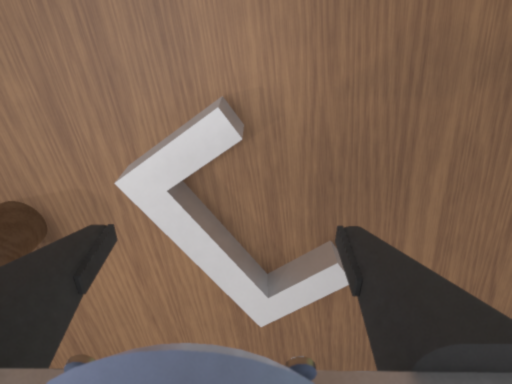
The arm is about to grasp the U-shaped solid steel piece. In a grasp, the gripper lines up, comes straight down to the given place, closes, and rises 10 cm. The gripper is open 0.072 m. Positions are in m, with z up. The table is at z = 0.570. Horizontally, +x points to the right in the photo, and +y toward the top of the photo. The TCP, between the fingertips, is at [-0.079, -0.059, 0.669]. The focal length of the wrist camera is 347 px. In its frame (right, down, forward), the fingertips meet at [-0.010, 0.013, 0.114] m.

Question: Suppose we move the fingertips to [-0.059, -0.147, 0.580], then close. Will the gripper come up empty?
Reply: Yes.
